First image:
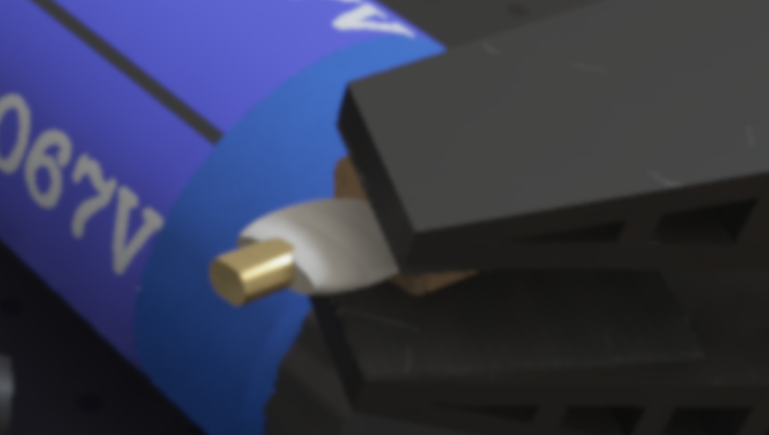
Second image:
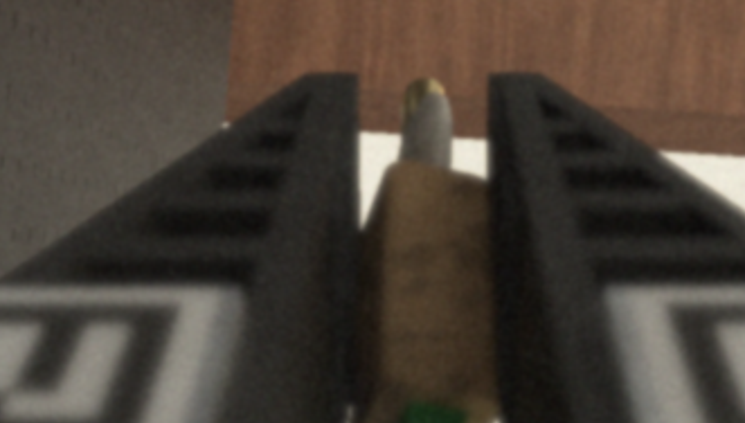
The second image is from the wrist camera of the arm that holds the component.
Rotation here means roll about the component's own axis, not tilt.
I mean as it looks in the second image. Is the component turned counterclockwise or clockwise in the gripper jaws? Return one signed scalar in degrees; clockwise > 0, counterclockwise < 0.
16
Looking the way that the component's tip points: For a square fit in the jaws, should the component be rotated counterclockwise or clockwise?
Counterclockwise
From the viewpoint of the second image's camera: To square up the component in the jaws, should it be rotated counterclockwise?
Yes
